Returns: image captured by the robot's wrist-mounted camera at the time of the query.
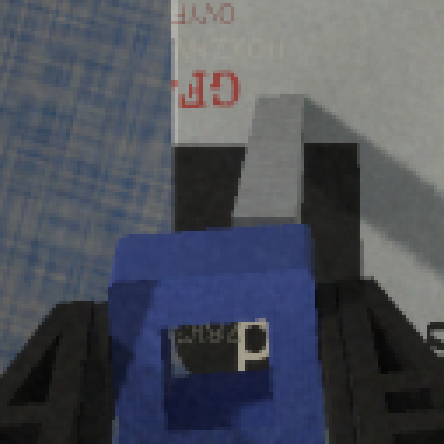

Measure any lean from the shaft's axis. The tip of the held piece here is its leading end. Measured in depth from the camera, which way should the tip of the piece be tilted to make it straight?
Away from the camera
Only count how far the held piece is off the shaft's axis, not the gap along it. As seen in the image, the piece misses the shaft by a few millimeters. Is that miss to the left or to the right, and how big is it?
To the left, 3.2 mm
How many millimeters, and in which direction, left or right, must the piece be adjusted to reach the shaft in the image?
3.2 mm, right
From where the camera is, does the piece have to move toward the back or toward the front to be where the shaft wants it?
back
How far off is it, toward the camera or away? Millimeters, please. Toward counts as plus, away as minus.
+3.7 mm
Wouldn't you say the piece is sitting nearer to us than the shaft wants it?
Yes
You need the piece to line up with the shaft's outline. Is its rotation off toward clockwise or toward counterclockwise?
It's off toward counterclockwise.
